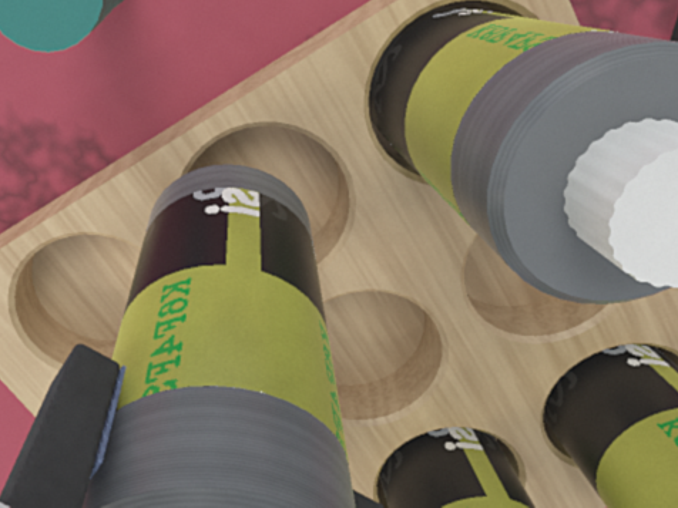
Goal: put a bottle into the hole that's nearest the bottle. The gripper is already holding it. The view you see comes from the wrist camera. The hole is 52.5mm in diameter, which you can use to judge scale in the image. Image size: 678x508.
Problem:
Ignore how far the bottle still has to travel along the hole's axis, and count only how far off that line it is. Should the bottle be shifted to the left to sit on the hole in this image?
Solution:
No
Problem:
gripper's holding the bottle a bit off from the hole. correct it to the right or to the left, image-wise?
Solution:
to the right
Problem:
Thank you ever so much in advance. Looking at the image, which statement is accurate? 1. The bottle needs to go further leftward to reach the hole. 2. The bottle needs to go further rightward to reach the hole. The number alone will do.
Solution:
2
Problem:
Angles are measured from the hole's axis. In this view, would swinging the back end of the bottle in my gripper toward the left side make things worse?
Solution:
Yes
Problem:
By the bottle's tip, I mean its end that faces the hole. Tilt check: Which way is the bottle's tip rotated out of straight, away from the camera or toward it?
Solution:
The tip is rotated 10° toward the camera.
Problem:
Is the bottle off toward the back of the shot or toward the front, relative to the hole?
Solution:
Toward the back
